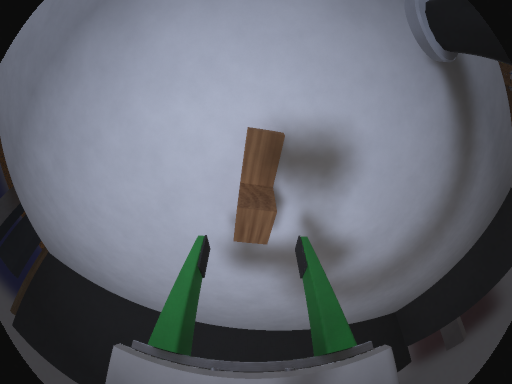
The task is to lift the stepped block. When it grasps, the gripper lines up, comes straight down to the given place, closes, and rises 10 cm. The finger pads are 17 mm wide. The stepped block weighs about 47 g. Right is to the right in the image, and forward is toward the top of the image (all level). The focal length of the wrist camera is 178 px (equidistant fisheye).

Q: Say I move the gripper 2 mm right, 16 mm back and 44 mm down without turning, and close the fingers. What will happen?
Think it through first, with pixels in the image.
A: Open fingertips: (221, 219) and (288, 219)
Their height above the table: 22 mm
Way in: clear.
The fingers overlap it by 24 mm from their tips.
Width at the pads: 33 mm
Once gripped, the pads press on it head-on.
Weight: about 47 g
Center of mass: (255, 200), 24 mm horizontally from the middle of where it's gripped
The pads can hold that.
Answer: It's held firmly, and lifts cleanly.

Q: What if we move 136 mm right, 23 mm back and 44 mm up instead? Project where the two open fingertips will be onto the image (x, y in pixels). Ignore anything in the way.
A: (373, 290) and (420, 273)

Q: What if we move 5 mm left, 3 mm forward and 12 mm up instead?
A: (199, 251) and (293, 252)

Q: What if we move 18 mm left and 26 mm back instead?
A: (195, 259) and (272, 262)
